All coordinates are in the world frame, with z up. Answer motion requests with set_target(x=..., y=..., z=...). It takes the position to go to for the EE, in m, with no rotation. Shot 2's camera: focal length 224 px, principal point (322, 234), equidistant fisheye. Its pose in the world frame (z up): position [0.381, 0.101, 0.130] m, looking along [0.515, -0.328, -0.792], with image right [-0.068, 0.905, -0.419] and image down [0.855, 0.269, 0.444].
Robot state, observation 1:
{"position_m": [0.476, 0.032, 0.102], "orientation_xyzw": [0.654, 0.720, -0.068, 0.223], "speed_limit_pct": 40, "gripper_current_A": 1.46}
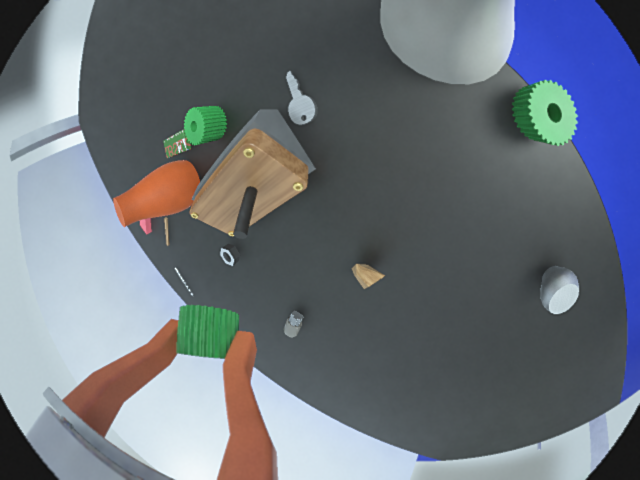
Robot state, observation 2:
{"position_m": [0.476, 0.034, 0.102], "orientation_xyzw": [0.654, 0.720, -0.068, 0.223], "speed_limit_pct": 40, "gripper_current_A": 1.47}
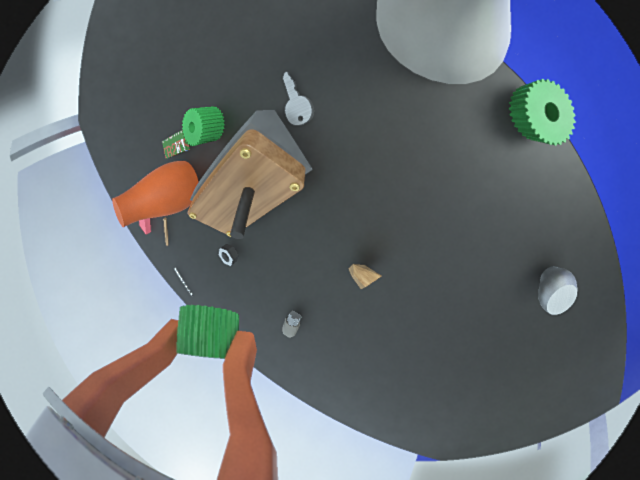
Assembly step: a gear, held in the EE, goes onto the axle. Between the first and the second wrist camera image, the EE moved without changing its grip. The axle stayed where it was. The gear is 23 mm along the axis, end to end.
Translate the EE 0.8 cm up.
set_target(x=0.476, y=0.034, z=0.110)
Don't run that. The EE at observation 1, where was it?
[0.476, 0.032, 0.102]
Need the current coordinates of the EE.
[0.476, 0.034, 0.102]
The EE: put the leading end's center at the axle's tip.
set_target(x=0.454, y=0.023, z=0.063)
